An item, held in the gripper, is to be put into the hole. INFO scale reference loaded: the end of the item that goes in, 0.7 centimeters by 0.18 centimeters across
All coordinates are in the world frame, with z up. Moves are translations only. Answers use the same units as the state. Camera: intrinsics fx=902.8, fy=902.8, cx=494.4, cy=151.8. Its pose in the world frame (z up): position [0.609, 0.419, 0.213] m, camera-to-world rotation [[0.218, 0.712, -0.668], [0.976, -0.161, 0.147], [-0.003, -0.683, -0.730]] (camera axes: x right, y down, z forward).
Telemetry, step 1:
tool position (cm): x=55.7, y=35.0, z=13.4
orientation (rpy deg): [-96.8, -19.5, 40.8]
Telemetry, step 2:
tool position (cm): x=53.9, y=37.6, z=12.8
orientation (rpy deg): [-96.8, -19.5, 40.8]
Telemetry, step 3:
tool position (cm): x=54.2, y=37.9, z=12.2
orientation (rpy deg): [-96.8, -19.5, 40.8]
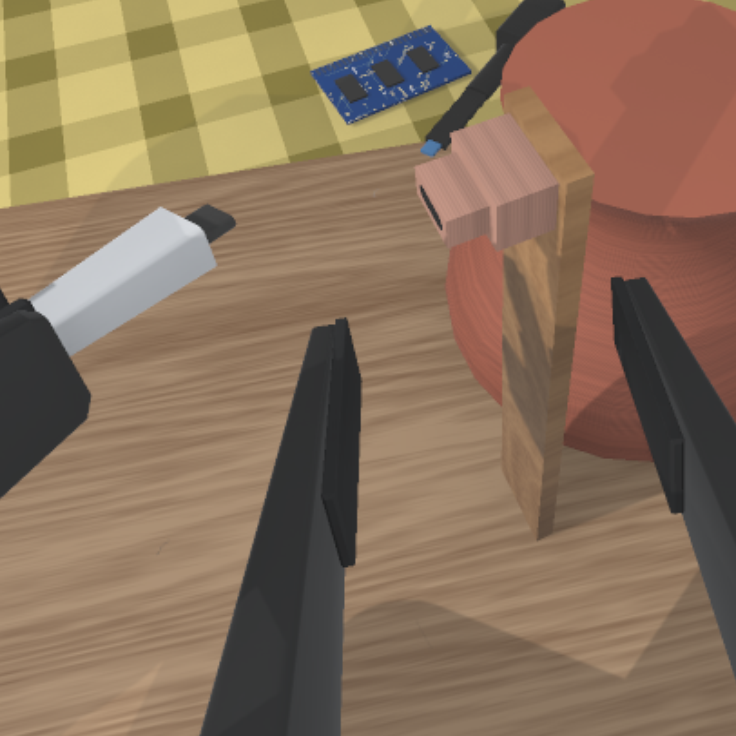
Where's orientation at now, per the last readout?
[-96.8, -19.5, 40.8]

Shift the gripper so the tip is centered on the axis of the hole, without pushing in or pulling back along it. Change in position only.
x=1.0, y=0.2, z=-0.1

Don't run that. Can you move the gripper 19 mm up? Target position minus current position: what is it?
x=0.0, y=0.0, z=1.9
